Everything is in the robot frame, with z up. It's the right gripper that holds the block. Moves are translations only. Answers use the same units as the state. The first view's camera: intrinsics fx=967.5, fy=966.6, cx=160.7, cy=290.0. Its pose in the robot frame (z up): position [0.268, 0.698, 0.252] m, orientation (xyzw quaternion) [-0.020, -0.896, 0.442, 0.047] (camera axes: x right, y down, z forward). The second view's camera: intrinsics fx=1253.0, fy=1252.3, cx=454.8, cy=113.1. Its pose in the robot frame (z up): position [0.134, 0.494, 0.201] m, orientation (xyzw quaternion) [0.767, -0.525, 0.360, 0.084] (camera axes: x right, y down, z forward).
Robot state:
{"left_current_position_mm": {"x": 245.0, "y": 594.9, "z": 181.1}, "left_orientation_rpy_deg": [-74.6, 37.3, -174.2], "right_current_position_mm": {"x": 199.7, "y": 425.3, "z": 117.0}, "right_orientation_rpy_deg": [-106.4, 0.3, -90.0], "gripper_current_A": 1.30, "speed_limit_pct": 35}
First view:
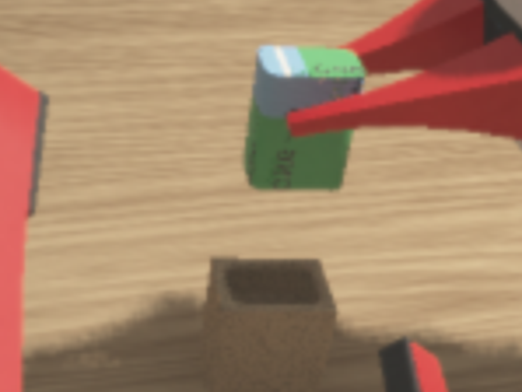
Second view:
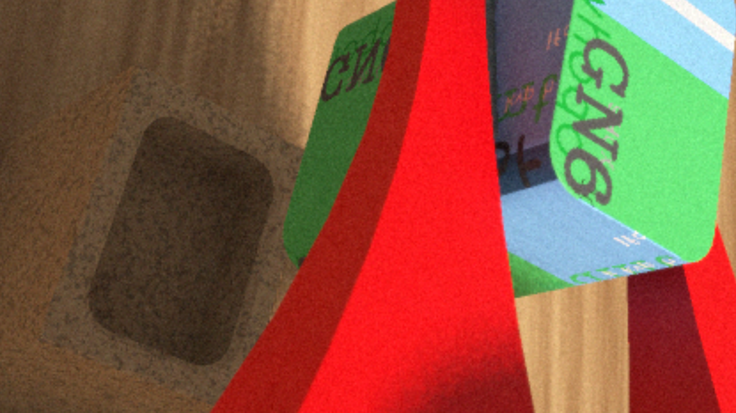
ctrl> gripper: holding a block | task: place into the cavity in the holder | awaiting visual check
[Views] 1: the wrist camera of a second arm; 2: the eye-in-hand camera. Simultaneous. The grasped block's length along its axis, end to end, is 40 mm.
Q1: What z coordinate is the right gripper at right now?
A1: 117.0 mm
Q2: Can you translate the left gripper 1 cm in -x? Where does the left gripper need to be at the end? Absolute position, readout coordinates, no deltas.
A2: {"x": 235.0, "y": 594.9, "z": 181.1}
